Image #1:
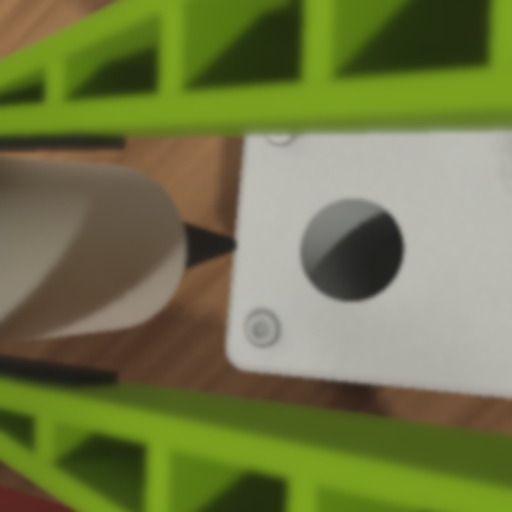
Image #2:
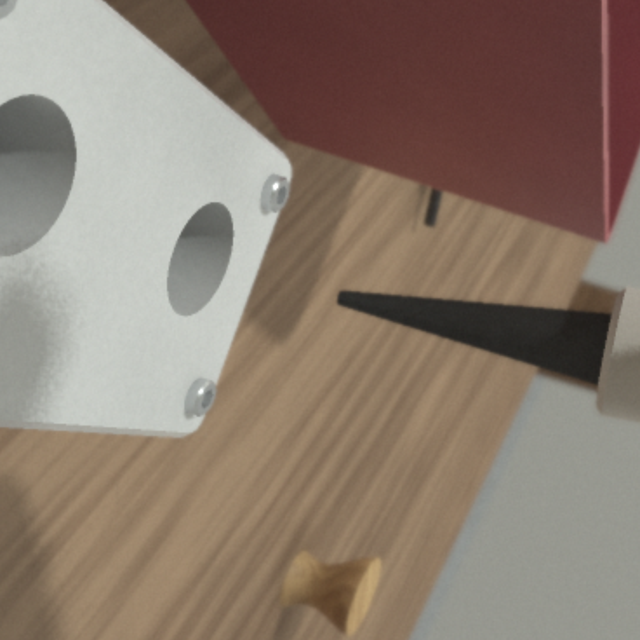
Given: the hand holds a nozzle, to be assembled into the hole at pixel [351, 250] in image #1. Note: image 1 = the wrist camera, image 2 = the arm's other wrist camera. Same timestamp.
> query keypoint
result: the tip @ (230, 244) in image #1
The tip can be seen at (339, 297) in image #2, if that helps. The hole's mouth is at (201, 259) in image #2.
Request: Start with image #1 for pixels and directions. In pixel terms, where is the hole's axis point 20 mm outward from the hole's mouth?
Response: (303, 233)

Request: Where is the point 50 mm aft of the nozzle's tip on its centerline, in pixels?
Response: (41, 248)

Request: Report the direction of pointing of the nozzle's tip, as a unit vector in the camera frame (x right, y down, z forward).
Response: [0.53, -0.01, 0.85]

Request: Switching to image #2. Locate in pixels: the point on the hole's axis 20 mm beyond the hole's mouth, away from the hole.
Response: (382, 314)

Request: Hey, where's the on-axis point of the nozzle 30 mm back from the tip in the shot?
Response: (580, 344)

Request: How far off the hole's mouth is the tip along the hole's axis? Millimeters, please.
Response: 11.2 mm

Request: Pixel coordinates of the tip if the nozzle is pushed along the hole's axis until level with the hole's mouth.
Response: (247, 269)

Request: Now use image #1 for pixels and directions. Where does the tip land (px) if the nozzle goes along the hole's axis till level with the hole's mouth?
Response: (259, 253)

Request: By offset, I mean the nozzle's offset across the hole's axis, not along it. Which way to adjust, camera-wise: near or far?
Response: Near.

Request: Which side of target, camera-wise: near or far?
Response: Far.

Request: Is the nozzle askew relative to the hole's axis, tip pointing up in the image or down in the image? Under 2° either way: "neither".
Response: Up

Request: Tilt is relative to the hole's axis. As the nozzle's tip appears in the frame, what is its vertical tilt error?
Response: Tip tilted up

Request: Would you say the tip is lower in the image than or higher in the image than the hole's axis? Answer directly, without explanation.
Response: Lower

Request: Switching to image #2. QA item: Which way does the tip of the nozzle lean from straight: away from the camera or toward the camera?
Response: The tip leans 1.6° toward the camera.

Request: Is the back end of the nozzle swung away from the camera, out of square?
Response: Yes
